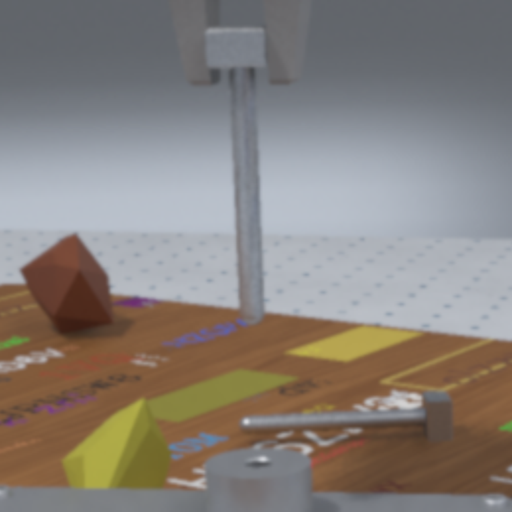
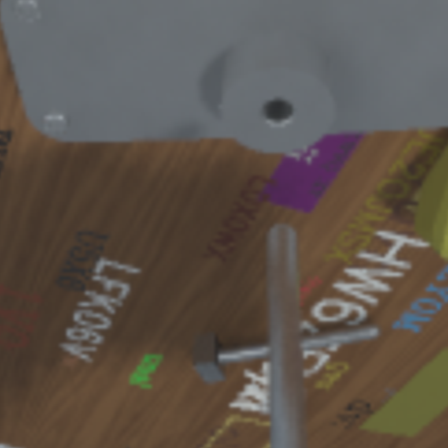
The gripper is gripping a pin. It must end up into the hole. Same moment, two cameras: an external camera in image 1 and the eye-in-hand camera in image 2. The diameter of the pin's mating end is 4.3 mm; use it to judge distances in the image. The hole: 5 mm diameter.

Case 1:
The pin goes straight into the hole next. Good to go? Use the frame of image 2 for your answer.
Yes. It's lined up and straight, so slide it straight in.
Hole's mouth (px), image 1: (257, 462)
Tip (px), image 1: (252, 324)
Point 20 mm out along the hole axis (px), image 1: (253, 350)
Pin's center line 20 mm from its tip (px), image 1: (247, 207)
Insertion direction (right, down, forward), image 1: [0.02, 0.95, 0.30]
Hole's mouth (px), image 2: (278, 112)
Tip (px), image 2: (281, 228)
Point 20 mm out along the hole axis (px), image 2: (281, 203)
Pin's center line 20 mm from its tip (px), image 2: (285, 346)
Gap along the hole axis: 0.0245 m
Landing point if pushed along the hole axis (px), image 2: (278, 113)
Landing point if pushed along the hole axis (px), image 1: (258, 462)
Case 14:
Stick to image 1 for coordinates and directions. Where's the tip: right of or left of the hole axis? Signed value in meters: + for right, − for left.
+0.0001
